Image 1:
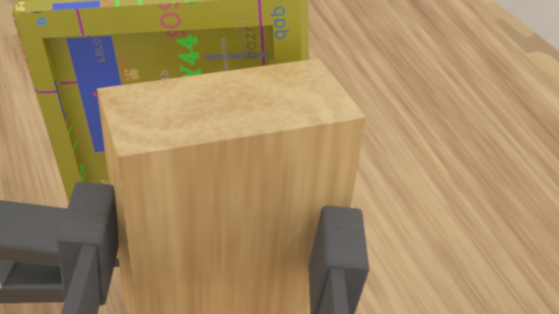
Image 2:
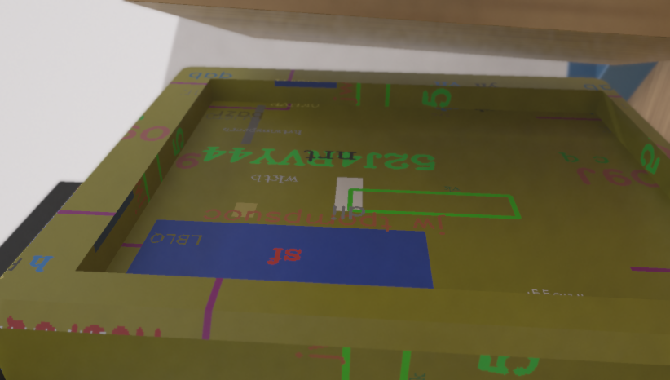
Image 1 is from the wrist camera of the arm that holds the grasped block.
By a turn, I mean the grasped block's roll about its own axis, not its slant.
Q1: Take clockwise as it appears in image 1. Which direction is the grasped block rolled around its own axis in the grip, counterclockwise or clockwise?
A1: Counterclockwise
